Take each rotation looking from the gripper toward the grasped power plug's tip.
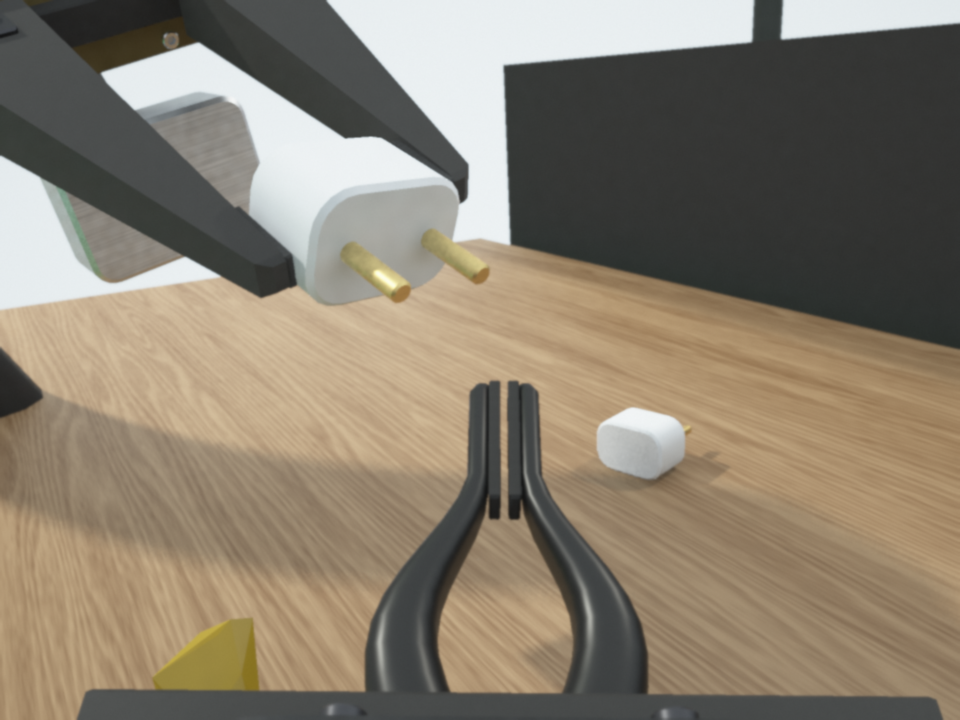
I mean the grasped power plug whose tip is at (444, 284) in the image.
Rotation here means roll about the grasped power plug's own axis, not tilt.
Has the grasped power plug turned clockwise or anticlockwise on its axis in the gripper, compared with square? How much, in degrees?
Anticlockwise, 16 degrees
